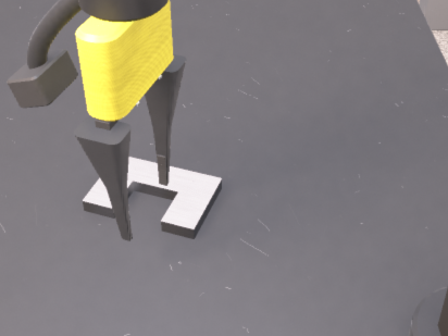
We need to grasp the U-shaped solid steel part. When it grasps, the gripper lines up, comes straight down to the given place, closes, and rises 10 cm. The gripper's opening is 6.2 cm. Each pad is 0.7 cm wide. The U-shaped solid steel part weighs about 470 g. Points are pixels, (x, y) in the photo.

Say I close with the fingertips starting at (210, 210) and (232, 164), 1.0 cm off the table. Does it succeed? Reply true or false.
false
